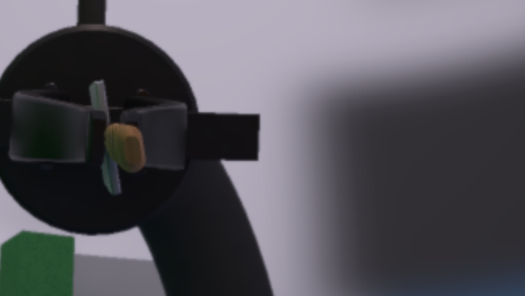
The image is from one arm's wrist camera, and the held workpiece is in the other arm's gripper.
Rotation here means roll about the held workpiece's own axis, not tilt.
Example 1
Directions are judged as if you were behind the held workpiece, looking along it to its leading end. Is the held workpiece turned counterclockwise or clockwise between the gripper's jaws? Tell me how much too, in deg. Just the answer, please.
12° clockwise
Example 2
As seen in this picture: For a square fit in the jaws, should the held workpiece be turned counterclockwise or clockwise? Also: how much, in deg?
12° clockwise
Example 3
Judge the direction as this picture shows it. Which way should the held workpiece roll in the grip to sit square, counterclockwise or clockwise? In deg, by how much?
12° clockwise
